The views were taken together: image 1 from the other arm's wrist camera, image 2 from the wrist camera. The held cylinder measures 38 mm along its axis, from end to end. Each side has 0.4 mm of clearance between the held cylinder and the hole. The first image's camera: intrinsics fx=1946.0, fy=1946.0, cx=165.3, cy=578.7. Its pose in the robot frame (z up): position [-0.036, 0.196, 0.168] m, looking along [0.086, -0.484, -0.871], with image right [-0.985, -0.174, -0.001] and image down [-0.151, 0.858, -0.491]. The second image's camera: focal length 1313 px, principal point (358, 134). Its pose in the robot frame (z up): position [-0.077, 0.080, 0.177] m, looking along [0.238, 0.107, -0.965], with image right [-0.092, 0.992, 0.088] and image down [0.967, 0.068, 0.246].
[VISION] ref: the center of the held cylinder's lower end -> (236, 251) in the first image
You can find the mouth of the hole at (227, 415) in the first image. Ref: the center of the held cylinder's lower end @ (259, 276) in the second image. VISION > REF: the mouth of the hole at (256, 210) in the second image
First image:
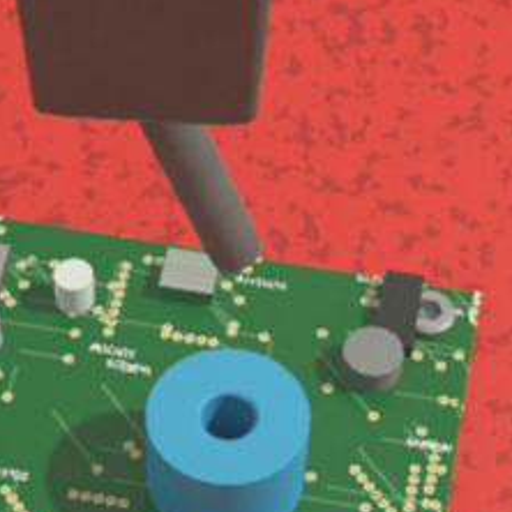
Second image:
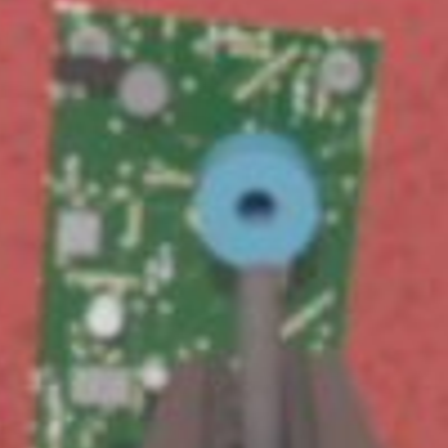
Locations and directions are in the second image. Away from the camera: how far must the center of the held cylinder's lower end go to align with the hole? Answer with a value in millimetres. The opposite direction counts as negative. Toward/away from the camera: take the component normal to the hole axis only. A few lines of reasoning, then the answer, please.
The second image: leading end at (259, 276), hole at (256, 210)
The first image: leading end at (236, 251), hole at (227, 415)
Let g be the gap along the axis, d the offset away from the second image's camera, and s the offset to the right in the second image
s ≈ 0.0 mm
In the second image it looks 7.8 mm out along the axis: 0.3 g + 0.95 d = 7.8
In the first image it looks 14.6 mm out along the axis: 0.56 g - 0.83 s = 14.6
Solving: g = 26.1 mm, d = 0.0 mm
Final answer: 0.0
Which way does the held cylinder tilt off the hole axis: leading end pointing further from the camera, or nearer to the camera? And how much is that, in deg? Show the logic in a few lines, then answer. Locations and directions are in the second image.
If it were straight, the held cylinder would be seen about 20° from end-on
It's seen about 41° from end-on
Its rear end leans 41 - 20 = 21° further from the camera, so its leading end points nearer to the camera
Final answer: Nearer, 21°
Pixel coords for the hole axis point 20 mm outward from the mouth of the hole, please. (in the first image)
(233, 292)
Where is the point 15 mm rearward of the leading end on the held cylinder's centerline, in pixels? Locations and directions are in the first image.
(178, 137)
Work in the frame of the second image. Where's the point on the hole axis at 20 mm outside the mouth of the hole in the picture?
(258, 259)
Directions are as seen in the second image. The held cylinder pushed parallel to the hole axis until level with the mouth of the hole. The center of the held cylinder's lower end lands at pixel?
(256, 209)
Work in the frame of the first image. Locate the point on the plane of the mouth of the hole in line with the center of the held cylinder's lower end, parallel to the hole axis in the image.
(228, 415)
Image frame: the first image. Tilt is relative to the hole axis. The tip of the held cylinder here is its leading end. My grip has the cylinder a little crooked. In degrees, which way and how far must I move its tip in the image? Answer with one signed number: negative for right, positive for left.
21°
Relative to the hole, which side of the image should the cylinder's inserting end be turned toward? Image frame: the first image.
Left
